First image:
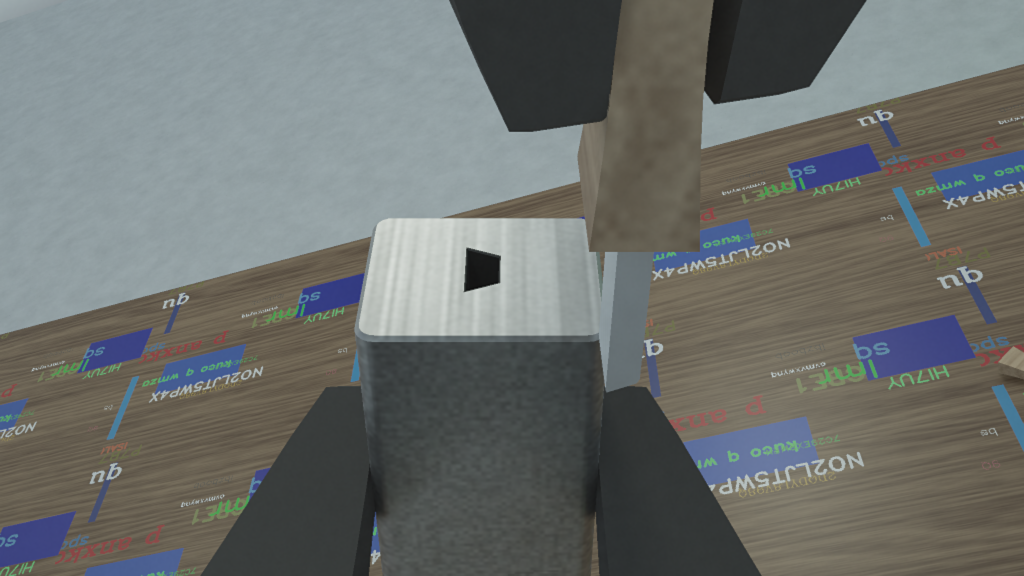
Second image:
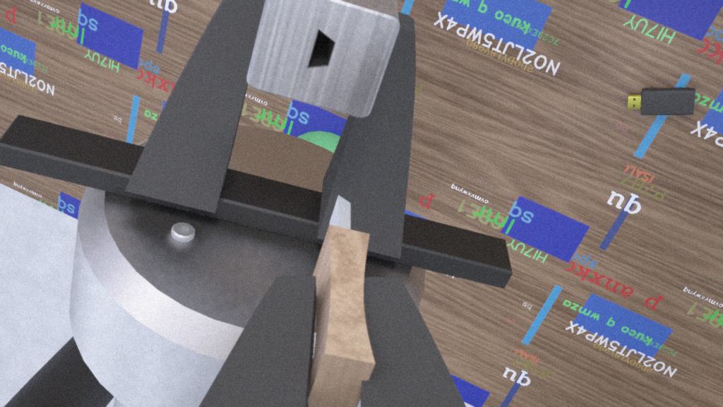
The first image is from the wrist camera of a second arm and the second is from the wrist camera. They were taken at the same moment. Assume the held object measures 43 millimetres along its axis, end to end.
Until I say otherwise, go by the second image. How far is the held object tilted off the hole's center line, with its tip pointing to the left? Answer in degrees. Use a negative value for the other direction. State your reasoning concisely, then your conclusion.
Tip at (340, 208)
30 mm back along its center line: (339, 321)
If it were straight, that would be at (337, 320)
The difference has a component of 2.2 px to the right
At about 6.82 px/mm, that's 2.2 / 6.82 = 0.3 mm
Its tail end leans asin(0.3 / 30) = 1° that way, so its tip points to the left
So: 1
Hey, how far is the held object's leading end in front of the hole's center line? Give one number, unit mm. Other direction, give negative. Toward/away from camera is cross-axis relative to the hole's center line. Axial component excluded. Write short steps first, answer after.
The second image: tip at (340, 208), hole at (322, 51)
The first image: tip at (618, 367), hole at (482, 269)
Let g be the gap along the axis, d the offset away from the second image's camera, and s the offset to the right in the second image
s ≈ 4.9 mm
In the second image it looks 27.1 mm out along the axis: 0.37 g + 0.93 d - 0.05 s = 27.1
In the first image it looks -7.3 mm out along the axis: 0.81 g - 0.58 d + 0.11 s = -7.3
Solving: g = 8.9 mm, d = 25.9 mm
So: -25.9
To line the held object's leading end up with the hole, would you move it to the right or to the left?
Left
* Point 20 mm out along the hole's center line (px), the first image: (478, 77)
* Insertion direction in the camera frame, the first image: [0.00, 0.80, 0.60]
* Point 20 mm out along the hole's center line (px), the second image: (317, 102)
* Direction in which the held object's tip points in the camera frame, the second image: [-0.02, -0.55, 0.84]
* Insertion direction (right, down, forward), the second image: [0.00, -0.54, 0.84]
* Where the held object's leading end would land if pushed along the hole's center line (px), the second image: (341, 183)
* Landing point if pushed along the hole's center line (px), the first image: (611, 452)
